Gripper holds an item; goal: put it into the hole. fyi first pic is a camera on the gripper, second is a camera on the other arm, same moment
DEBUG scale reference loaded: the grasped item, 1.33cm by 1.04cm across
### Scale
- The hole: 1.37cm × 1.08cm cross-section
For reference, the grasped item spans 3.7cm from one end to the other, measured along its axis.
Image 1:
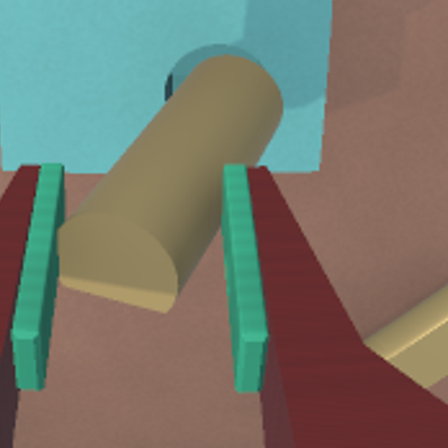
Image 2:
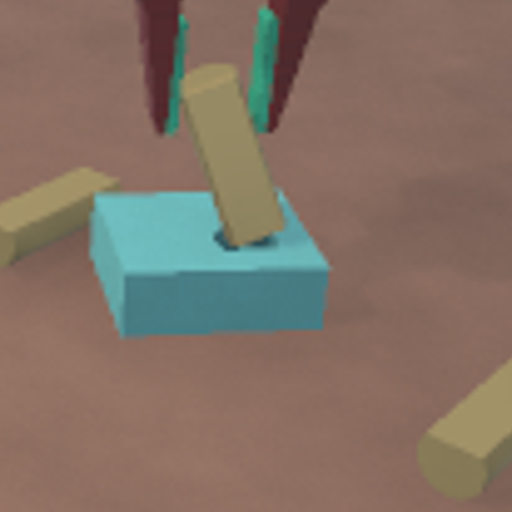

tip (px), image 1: (233, 102)
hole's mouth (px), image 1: (217, 91)
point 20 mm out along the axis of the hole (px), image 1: (228, 172)
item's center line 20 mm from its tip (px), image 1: (177, 181)
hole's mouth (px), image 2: (246, 240)
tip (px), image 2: (256, 229)
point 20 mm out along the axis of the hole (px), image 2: (254, 155)
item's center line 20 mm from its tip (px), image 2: (229, 151)
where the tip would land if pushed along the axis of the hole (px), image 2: (254, 240)
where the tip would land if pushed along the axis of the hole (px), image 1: (231, 92)
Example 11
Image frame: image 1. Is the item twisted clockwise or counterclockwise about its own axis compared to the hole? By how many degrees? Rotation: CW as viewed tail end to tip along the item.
0.0 degrees
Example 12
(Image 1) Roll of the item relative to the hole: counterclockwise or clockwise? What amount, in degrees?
0.0 degrees
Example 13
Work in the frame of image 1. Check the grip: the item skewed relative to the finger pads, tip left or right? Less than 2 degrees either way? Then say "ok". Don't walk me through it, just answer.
right
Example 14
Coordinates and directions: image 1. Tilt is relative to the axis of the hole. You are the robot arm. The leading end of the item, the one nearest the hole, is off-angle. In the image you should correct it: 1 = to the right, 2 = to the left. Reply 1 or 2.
2
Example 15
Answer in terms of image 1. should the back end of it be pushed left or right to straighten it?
right
